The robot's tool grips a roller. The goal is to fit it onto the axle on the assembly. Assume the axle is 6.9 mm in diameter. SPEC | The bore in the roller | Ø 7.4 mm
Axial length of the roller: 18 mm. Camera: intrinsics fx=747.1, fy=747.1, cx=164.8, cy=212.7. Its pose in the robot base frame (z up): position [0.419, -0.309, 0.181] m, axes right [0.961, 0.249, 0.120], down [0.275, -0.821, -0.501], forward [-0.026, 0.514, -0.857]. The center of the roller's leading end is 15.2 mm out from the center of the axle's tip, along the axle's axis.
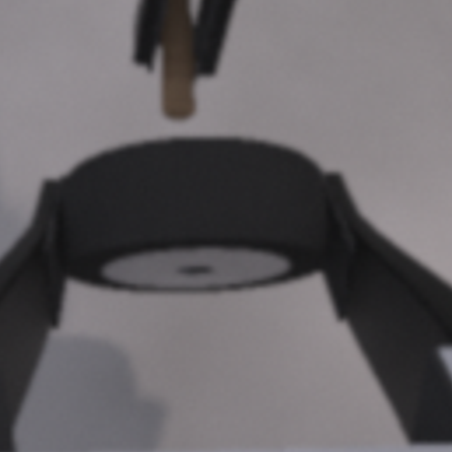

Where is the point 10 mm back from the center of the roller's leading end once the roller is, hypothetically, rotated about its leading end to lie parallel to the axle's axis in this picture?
(194, 231)

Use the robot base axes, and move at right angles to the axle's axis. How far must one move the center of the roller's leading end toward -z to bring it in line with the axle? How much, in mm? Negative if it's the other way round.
2.5

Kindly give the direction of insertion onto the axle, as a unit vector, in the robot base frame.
[-0.30, 0.92, 0.24]

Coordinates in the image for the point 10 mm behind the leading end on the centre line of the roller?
(194, 231)

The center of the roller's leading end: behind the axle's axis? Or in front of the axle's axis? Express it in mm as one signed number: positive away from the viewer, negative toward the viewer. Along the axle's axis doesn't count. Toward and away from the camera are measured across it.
-2.3

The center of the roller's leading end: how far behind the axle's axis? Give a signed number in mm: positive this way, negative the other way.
-2.3

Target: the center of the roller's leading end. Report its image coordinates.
(192, 182)

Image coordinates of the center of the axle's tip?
(179, 115)

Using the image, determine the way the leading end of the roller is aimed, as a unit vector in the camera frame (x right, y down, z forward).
[-0.03, -0.96, 0.27]

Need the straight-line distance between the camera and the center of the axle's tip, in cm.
15.4 cm

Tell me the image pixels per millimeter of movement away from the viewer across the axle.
2.0

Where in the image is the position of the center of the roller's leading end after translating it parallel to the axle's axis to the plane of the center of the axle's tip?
(189, 110)

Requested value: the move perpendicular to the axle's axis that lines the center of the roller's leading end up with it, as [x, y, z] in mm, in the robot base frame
[-1.8, 0.1, -2.5]

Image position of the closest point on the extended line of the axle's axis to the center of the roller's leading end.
(181, 186)
